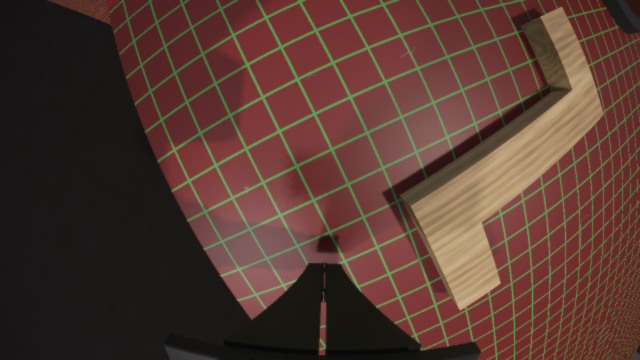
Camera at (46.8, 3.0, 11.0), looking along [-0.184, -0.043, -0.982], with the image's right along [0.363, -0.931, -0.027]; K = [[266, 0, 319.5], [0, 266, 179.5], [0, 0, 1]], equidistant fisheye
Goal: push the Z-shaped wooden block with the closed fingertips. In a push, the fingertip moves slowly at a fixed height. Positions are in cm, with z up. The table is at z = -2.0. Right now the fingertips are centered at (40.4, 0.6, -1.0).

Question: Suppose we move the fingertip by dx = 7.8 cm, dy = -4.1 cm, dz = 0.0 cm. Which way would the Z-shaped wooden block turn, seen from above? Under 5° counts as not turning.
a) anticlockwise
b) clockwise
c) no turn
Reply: b
